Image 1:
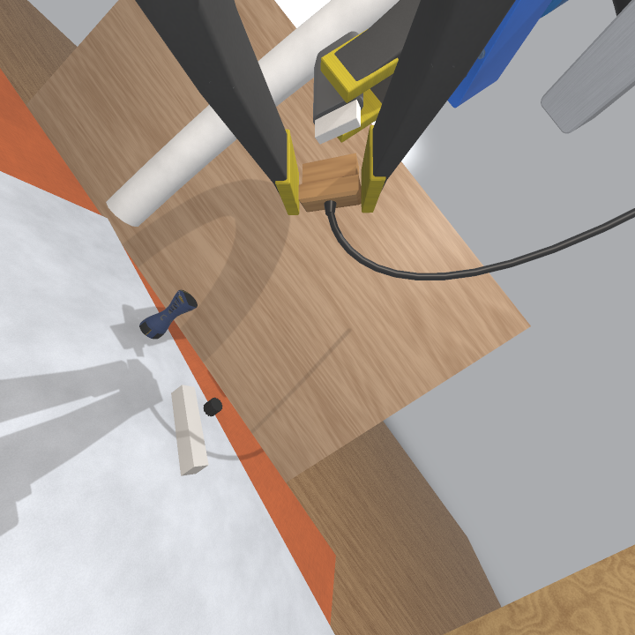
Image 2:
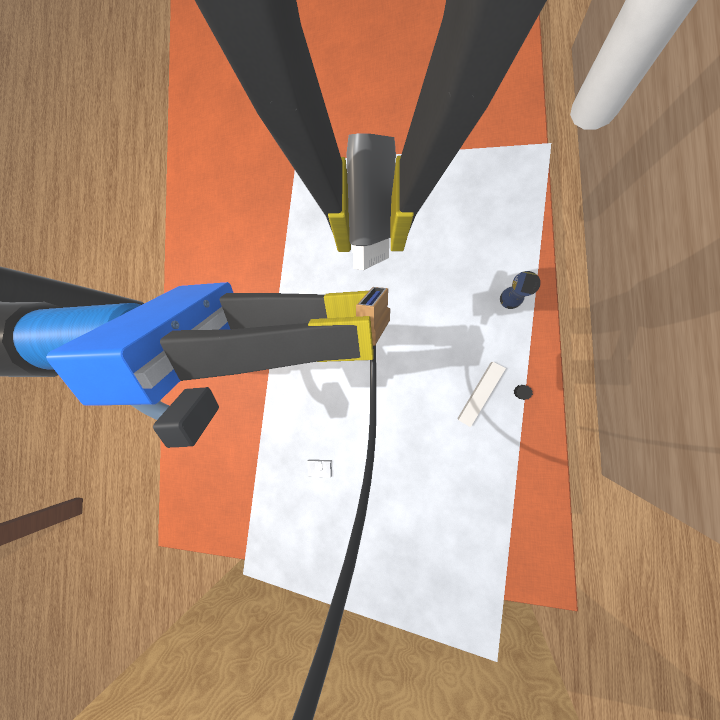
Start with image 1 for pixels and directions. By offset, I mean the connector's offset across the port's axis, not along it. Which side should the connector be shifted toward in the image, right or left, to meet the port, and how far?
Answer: Left, 3.4 mm
